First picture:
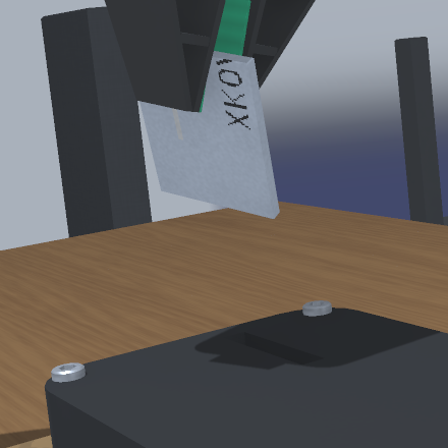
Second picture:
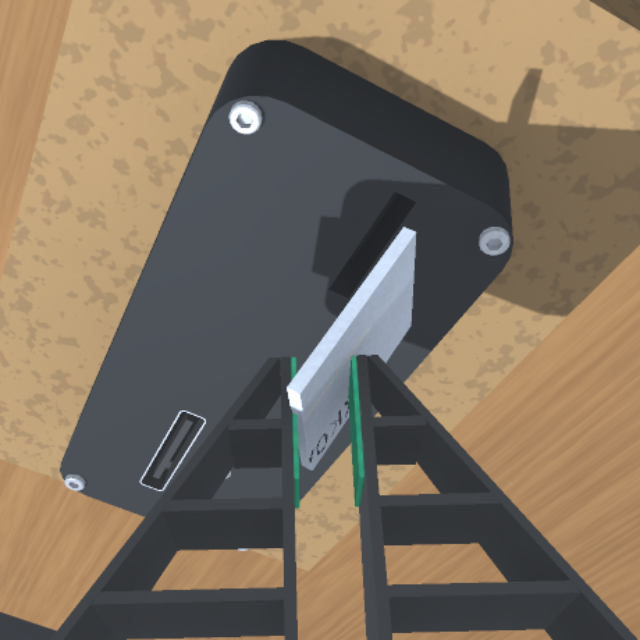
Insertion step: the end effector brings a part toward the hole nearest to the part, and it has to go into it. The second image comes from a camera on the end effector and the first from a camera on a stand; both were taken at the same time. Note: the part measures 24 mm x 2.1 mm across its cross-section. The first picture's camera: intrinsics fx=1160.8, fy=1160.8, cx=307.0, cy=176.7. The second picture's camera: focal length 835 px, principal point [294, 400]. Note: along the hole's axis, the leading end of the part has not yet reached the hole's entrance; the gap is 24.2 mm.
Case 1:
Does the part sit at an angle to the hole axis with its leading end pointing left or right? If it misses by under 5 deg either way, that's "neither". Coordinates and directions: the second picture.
right
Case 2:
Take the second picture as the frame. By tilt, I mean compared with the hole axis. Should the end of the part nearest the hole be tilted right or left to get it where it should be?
left
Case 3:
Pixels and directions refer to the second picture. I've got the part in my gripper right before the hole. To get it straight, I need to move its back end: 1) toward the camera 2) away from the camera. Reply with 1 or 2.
1
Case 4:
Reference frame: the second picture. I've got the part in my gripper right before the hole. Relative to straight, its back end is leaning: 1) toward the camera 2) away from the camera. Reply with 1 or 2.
2
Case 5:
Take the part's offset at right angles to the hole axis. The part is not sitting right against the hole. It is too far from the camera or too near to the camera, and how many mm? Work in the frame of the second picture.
Too near to the camera, by 12.8 mm.
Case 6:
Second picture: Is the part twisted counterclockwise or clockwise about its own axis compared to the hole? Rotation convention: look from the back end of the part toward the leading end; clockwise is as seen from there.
counterclockwise
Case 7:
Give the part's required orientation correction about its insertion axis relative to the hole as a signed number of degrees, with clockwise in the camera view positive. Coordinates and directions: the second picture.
25°
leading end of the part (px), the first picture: [219, 202]
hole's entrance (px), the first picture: [271, 347]
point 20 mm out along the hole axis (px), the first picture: [258, 233]
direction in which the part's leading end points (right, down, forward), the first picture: [0.12, 0.80, 0.60]
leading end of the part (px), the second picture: [408, 279]
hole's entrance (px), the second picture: [370, 248]
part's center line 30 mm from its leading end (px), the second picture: [307, 422]
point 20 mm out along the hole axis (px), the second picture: [361, 318]
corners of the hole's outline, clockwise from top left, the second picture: [394, 191], [416, 202], [348, 298], [328, 289]
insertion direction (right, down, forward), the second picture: [0.13, -0.73, 0.67]
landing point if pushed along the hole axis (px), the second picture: [413, 193]
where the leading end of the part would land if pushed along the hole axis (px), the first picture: [233, 332]
